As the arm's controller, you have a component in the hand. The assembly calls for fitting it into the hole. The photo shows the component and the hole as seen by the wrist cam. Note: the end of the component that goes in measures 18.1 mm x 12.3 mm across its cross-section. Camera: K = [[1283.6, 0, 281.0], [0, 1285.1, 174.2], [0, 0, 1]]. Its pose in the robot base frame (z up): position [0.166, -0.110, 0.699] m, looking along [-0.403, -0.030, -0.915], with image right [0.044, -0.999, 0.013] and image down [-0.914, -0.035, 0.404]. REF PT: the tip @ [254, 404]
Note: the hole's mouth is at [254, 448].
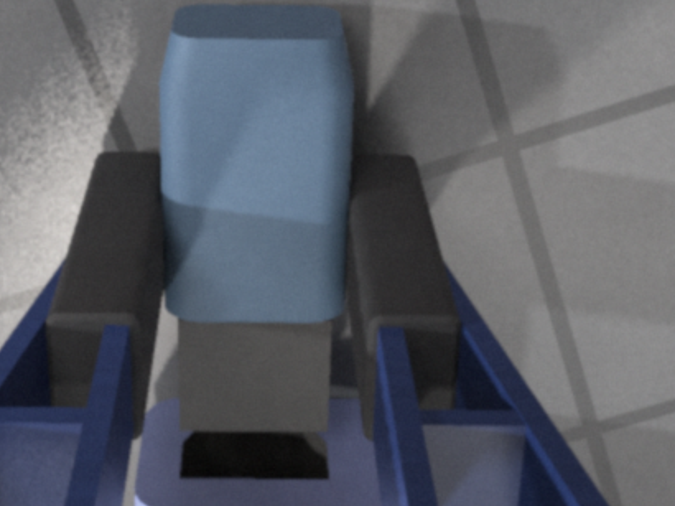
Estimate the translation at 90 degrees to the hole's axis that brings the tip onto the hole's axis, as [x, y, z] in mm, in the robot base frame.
[0.0, -0.2, 2.6]
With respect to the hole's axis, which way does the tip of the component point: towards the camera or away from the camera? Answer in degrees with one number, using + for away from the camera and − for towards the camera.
0.0
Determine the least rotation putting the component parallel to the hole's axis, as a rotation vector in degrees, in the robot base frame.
[0, 0, 0]
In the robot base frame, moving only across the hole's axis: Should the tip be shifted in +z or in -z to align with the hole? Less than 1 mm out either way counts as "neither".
+z
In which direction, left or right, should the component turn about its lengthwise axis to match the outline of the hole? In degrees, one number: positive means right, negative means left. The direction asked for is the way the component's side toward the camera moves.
0.0
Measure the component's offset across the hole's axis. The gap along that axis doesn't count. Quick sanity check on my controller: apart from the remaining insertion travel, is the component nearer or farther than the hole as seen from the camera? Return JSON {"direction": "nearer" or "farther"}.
{"direction": "farther"}
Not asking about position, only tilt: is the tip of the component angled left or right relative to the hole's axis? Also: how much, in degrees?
0.1 degrees right
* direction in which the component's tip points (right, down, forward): [-0.02, 0.91, 0.40]
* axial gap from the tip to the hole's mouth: 4.9 mm
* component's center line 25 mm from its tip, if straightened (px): [255, 227]
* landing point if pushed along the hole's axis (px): [253, 436]
